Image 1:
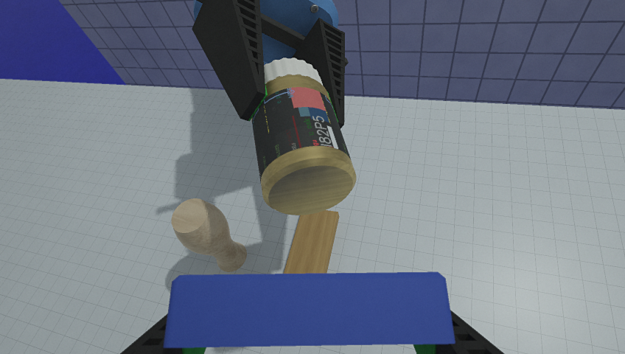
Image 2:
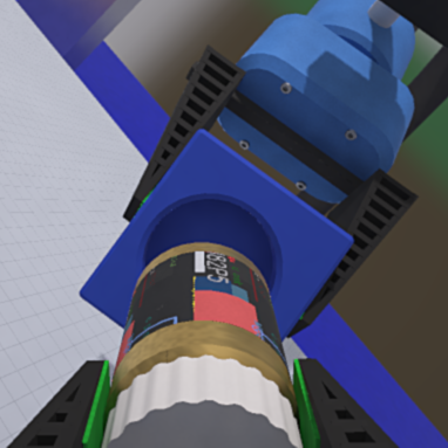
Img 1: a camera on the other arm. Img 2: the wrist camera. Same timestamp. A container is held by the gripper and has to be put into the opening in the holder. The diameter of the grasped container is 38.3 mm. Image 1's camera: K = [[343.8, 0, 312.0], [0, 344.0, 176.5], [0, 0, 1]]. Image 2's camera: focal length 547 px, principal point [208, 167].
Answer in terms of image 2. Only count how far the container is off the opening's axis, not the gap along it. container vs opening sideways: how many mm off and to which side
2.5 mm, left

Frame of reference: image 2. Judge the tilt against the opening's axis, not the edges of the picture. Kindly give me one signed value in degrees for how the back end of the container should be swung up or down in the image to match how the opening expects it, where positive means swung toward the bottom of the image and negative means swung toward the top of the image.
-18°

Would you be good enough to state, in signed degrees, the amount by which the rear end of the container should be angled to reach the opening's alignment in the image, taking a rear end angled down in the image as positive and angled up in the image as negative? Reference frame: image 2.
-18°

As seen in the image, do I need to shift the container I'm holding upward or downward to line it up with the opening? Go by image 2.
upward

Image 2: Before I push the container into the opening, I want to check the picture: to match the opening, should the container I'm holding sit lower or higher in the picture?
higher
